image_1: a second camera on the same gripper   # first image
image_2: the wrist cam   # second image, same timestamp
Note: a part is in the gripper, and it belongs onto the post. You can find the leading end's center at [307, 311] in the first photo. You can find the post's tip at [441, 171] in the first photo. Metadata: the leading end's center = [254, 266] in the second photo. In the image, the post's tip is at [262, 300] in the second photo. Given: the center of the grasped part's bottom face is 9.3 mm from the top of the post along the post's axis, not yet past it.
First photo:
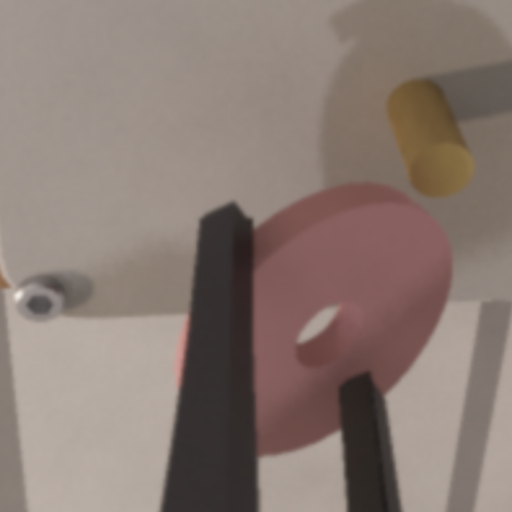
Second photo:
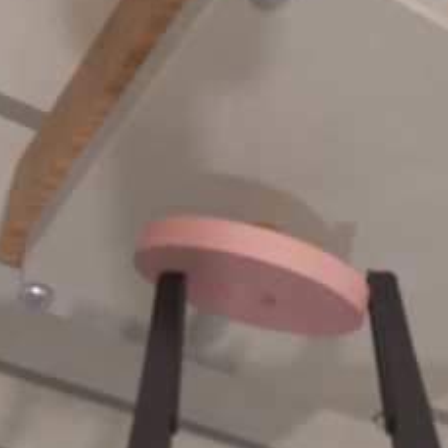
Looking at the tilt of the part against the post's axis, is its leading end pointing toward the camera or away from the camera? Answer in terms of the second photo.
toward

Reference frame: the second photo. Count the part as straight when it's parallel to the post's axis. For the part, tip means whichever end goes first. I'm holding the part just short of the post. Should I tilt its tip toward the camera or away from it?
Away from the camera.

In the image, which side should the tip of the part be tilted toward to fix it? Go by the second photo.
Left

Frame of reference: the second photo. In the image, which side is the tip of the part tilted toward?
Right

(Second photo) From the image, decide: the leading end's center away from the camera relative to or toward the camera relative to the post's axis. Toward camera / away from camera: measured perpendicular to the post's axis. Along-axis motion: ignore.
toward

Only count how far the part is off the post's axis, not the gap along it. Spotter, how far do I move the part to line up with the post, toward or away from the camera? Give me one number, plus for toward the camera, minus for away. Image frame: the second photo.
-20 mm
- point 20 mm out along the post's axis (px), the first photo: [485, 282]
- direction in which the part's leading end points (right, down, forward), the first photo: [-0.53, -0.51, 0.68]
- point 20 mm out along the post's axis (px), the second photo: [265, 404]
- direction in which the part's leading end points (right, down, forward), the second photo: [0.26, -0.88, 0.40]
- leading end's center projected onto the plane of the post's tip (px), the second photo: [253, 219]
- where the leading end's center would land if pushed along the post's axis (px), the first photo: [297, 259]

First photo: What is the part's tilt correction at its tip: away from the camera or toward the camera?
The tip needs 10° away from the camera.

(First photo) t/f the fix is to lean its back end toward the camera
true
